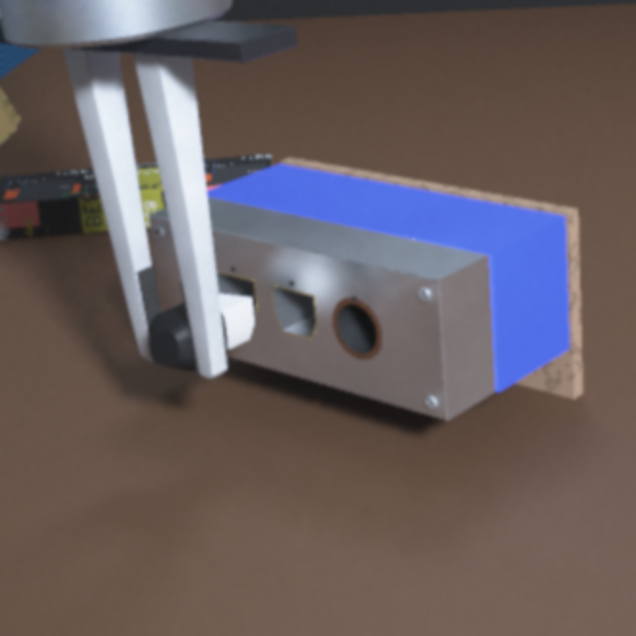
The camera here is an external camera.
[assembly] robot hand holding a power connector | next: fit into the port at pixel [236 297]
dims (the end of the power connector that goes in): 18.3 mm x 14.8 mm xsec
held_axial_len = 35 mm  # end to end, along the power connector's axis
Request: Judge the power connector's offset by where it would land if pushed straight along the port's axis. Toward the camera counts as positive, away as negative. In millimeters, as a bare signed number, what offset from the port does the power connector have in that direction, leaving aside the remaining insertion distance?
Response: 11
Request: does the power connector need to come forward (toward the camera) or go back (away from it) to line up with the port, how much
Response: back, 11 mm
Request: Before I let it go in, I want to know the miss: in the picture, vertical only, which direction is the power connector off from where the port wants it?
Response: Down
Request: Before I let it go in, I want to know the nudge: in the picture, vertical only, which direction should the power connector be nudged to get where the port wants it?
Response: Up
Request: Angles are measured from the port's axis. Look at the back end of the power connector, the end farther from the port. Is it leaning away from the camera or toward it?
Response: Toward it
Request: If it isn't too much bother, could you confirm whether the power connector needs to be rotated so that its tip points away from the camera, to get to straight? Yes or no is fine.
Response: No
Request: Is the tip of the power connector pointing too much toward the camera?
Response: No
